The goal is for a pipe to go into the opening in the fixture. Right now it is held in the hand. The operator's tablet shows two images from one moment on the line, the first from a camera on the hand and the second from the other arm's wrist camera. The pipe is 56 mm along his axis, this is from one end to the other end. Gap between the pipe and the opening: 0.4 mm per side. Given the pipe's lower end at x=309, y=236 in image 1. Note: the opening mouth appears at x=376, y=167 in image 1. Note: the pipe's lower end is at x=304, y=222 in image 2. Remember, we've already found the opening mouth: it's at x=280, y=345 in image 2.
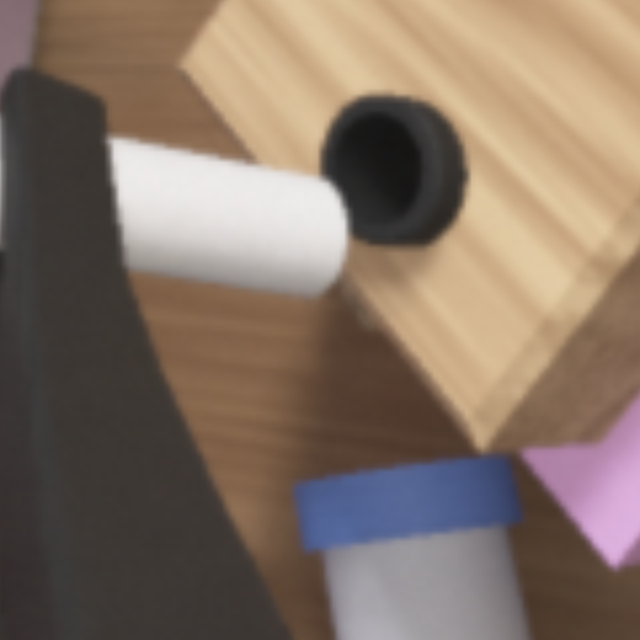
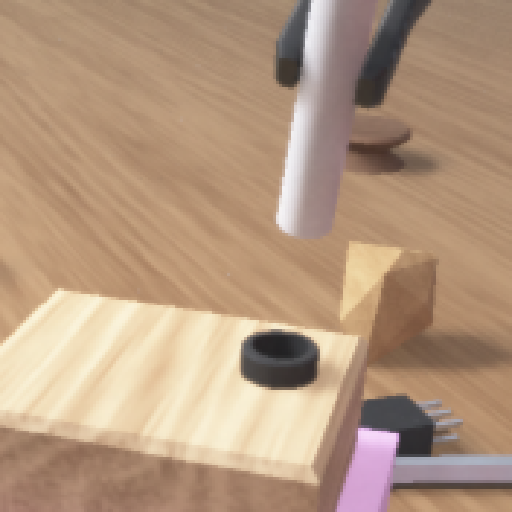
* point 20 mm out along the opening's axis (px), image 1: x=236, y=148
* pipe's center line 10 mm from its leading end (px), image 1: x=204, y=218
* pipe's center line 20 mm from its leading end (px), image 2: x=325, y=108
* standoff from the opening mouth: 18 mm
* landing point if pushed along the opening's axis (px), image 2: x=296, y=325
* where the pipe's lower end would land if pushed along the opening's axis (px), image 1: x=433, y=246
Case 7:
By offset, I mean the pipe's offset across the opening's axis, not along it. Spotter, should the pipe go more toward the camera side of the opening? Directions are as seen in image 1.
No
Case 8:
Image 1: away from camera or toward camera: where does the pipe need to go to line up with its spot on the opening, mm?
away from camera, 6 mm
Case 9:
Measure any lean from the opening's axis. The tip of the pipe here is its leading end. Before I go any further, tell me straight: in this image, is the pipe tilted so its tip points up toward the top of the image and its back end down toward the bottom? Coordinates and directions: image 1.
No
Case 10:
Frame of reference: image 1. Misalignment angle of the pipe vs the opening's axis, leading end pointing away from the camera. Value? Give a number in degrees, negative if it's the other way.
-15.3
